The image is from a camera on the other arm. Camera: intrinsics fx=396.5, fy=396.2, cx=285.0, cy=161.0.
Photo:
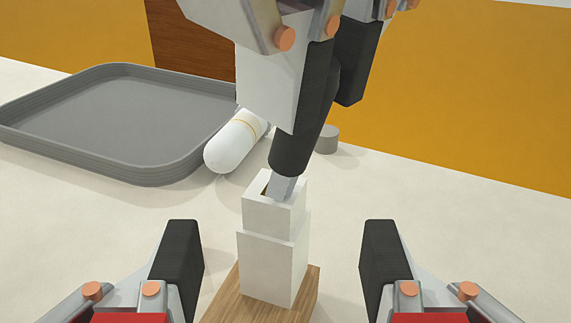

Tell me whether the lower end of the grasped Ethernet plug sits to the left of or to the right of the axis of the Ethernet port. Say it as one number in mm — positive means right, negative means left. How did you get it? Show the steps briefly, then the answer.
Bottom at [278, 187], Ethernet port at [275, 187]
Gap along the axis ≈ 2.0 mm
Pushed straight in, it lands at [278, 191]
Its miss has a component of 3.1 px right
Scale that way ≈ 2.67 px/mm
Offset = 3.1 / 2.67 = 1.2 mm
So: +1.2
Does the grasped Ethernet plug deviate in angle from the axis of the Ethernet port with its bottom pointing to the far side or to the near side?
far side
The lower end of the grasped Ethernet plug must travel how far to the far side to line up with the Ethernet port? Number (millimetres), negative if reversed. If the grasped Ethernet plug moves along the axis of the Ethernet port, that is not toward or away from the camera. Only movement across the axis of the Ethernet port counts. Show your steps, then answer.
Bottom at [278, 187], Ethernet port at [275, 187]
Gap along the axis ≈ 2.0 mm
Pushed straight in, it lands at [278, 191]
Its miss has a component of 4.4 px to the near side
Scale that way ≈ 1.66 px/mm
Offset = 4.4 / 1.66 = 2.7 mm
So: +2.7
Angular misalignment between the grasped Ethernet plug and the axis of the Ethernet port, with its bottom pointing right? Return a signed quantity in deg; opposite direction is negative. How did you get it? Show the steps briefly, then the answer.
Bottom at [278, 187]
20 mm back along its center line: [290, 152]
If it were straight, that would be at [278, 141]
The difference has a component of 11.5 px right
At about 2.98 px/mm, that's 11.5 / 2.98 = 3.9 mm
Its upper end leans asin(3.9 / 20) = 11° that way, so its bottom points left
So: -11
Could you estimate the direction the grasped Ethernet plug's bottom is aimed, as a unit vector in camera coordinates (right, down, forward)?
[-0.21, 0.63, 0.75]
